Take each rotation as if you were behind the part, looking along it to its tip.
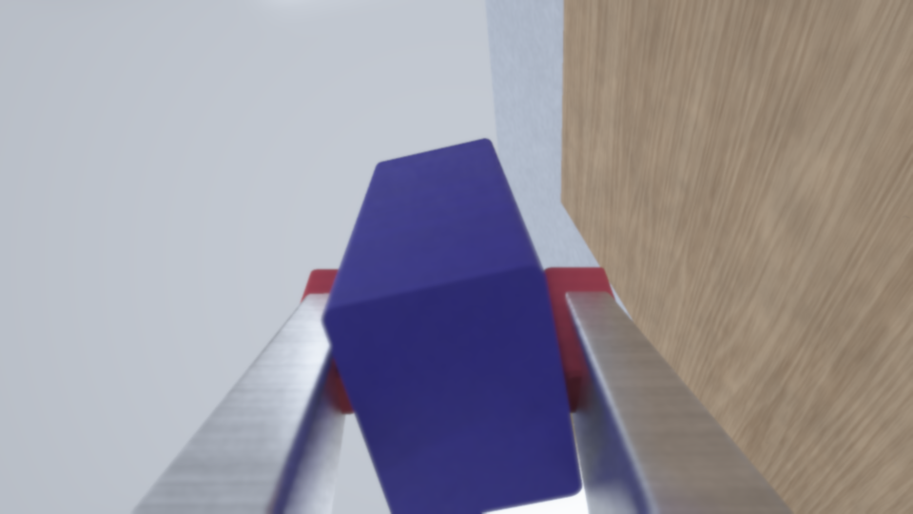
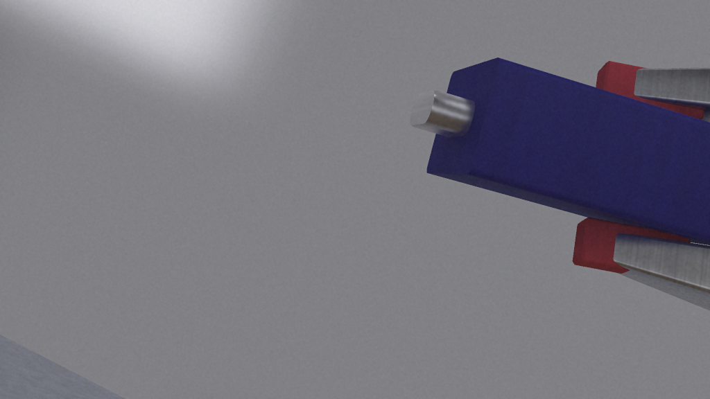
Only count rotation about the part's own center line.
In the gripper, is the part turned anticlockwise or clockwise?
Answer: Anticlockwise
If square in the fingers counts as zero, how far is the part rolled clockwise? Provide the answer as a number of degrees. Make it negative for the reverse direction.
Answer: -12
